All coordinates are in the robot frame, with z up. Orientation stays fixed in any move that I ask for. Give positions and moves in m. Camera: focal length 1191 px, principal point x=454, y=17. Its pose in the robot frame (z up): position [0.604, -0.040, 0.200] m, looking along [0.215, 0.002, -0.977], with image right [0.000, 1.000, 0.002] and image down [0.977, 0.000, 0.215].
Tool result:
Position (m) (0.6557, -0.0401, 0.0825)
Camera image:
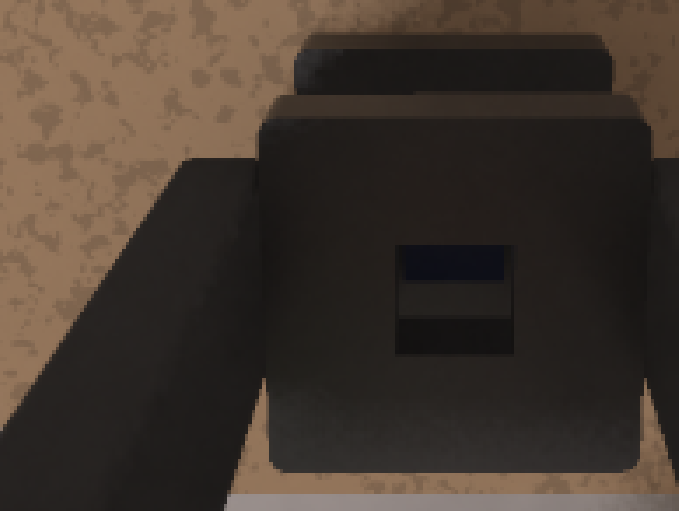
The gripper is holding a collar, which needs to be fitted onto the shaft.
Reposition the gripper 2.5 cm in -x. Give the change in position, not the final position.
(-0.0250, 0.0000, 0.0000)
